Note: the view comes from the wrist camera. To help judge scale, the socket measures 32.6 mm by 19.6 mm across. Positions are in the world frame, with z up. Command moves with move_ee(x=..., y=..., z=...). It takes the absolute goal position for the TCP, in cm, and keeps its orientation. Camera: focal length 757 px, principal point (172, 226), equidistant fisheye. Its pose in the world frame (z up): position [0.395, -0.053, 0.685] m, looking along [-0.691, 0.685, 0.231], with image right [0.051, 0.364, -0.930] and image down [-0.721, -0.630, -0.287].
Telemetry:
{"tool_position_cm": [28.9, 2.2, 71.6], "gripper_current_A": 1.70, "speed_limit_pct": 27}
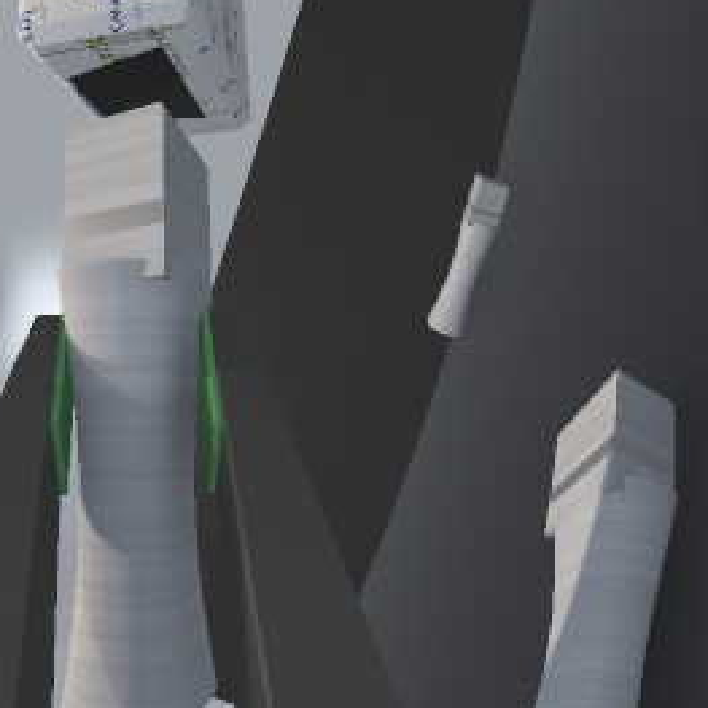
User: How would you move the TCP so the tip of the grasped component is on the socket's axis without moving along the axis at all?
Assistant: move_ee(x=28.9, y=2.2, z=71.6)
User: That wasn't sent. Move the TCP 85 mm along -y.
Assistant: move_ee(x=28.9, y=-6.3, z=71.6)
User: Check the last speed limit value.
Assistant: 27%
